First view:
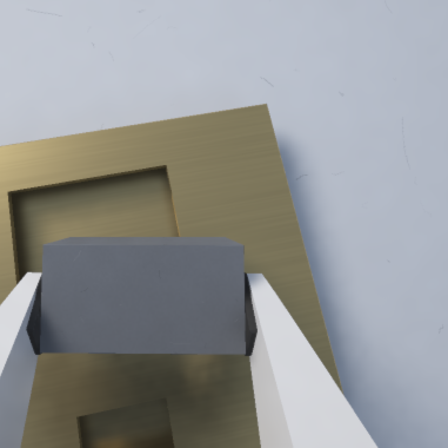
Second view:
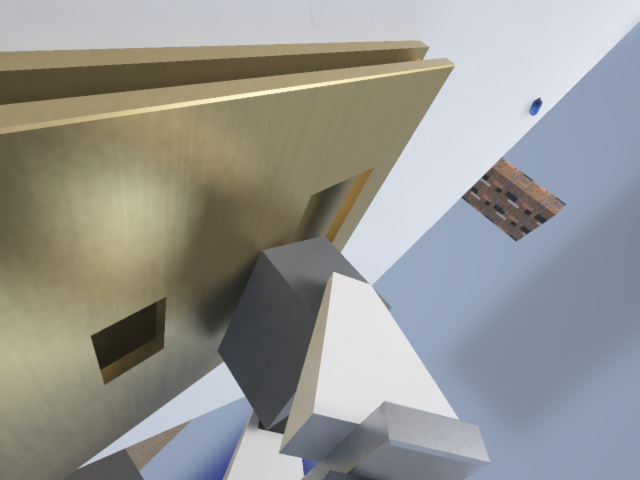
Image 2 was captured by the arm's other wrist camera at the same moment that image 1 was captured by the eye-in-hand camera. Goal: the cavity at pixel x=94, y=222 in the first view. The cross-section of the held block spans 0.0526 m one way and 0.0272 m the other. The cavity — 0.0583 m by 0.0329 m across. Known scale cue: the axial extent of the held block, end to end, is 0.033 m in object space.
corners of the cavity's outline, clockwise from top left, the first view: x=7, y=191, x=166, y=164, x=183, y=253, x=16, y=285
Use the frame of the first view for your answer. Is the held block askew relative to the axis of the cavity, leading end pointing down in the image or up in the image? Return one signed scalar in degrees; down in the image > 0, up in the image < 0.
-8
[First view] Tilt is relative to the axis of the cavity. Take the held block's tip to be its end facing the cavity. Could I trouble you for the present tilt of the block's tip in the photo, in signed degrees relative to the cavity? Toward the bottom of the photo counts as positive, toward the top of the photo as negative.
-8°
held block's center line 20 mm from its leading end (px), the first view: x=145, y=288
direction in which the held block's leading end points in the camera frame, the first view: [0.02, 0.11, 0.99]
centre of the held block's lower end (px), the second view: x=268, y=295
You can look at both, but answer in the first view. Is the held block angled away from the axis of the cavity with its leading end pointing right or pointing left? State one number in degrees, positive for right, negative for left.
3
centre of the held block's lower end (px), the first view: x=147, y=277
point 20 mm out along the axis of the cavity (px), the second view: x=354, y=276
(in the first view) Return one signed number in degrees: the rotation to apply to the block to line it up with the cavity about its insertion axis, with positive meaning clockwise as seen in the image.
-10
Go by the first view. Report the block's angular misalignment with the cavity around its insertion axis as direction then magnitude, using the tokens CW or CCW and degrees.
CW 10
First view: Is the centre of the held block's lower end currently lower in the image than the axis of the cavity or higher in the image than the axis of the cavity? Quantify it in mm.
lower, 18.9 mm
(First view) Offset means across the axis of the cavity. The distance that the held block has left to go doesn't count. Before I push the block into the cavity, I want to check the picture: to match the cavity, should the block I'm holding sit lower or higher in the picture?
higher
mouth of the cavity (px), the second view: x=316, y=238
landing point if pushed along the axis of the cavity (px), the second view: x=262, y=288
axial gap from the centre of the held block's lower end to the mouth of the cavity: 3.5 mm
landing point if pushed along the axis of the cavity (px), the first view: x=147, y=277
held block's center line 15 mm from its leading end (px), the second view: x=293, y=327
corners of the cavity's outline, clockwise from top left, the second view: x=311, y=195, x=375, y=166, x=319, y=265, x=265, y=300
